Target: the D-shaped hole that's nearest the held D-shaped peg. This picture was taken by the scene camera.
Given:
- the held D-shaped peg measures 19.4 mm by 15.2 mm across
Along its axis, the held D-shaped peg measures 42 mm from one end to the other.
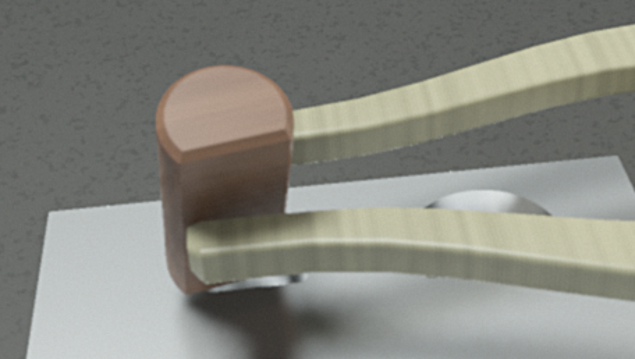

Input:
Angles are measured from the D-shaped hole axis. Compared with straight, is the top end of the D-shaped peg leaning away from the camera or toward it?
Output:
Toward
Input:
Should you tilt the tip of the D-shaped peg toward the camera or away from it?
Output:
toward
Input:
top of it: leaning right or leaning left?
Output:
right
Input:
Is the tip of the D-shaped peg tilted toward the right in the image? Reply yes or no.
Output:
no
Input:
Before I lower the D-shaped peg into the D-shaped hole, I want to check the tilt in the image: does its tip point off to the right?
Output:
No
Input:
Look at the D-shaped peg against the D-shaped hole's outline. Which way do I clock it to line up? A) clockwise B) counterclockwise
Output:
A
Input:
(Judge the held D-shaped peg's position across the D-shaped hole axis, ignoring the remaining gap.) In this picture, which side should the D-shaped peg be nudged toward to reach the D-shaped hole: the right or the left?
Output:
It should be nudged toward the right.
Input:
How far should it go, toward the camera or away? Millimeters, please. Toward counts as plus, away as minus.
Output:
-2 mm
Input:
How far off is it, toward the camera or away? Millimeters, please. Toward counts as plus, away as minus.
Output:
+2 mm
